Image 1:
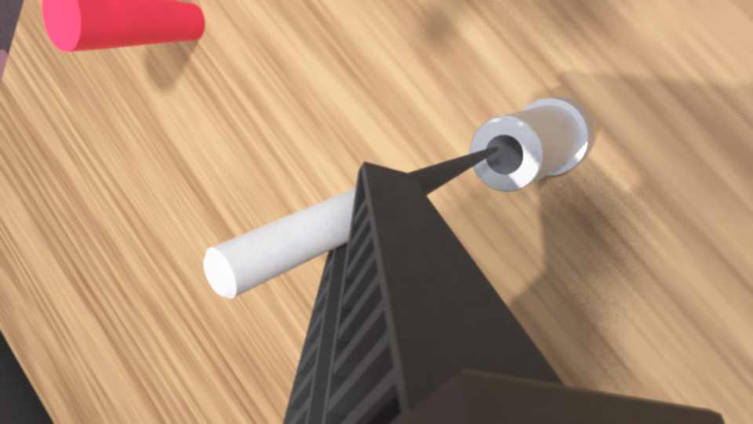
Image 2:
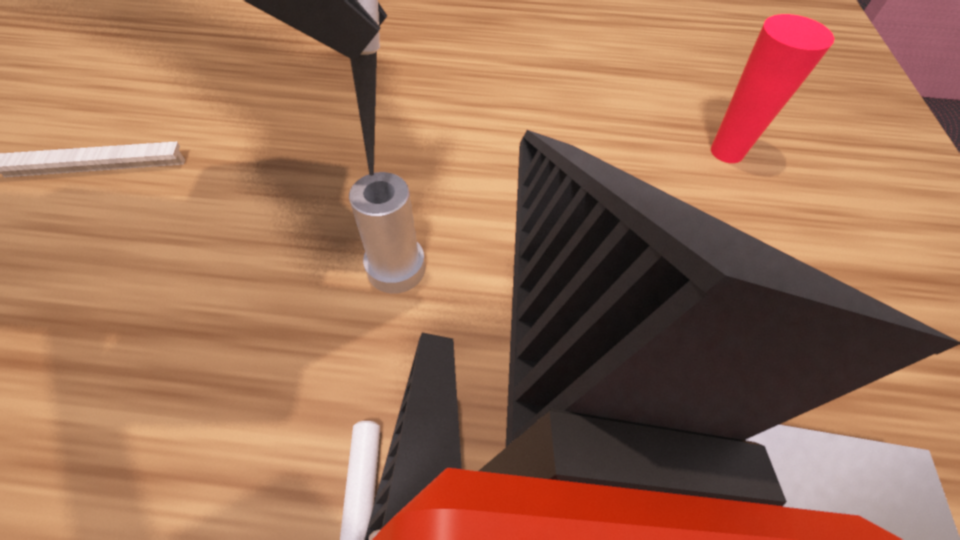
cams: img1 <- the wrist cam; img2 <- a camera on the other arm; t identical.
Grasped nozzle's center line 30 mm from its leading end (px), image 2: [364, 73]
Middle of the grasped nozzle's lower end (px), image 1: [495, 148]
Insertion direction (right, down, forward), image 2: [-0.02, 0.55, 0.83]
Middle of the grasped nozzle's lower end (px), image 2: [371, 174]
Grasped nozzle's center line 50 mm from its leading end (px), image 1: [339, 219]
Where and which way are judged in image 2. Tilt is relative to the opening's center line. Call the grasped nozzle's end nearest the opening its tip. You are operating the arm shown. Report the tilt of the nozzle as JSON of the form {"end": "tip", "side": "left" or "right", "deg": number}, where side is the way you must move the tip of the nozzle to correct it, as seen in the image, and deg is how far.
{"end": "tip", "side": "right", "deg": 8}
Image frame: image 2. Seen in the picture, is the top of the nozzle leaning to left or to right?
right
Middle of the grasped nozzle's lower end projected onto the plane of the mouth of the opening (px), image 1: [514, 142]
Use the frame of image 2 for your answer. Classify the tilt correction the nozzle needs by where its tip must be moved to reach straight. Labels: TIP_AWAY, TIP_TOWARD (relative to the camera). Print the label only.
TIP_AWAY
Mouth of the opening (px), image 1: [504, 154]
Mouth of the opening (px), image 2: [379, 192]
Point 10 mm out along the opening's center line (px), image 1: [488, 160]
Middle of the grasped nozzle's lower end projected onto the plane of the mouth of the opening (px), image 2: [377, 201]
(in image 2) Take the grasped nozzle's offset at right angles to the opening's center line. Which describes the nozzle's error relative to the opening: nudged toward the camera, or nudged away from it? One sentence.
It's nudged toward the camera.
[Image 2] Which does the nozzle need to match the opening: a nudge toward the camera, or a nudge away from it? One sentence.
It needs a nudge away from the camera.
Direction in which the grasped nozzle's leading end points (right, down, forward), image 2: [-0.10, 0.74, 0.67]
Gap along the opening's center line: 12.0 mm
